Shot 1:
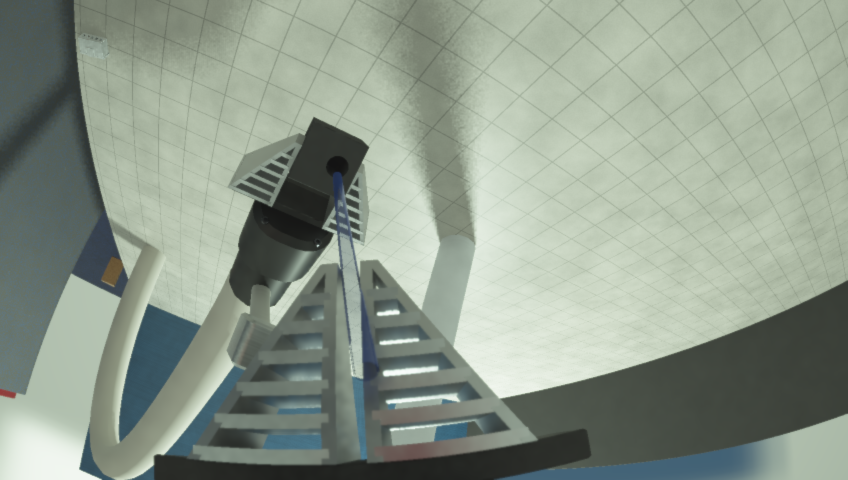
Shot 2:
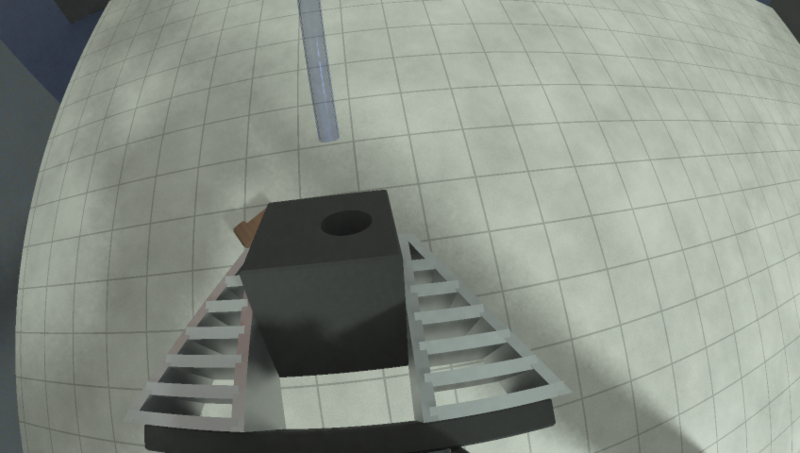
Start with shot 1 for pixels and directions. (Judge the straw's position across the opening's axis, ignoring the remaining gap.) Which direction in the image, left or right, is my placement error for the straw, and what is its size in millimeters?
Left, 2 mm

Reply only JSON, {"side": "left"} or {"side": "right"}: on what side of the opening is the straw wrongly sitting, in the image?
{"side": "left"}

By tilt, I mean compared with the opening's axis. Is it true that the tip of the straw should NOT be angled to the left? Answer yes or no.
no

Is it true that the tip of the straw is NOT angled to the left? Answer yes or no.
yes
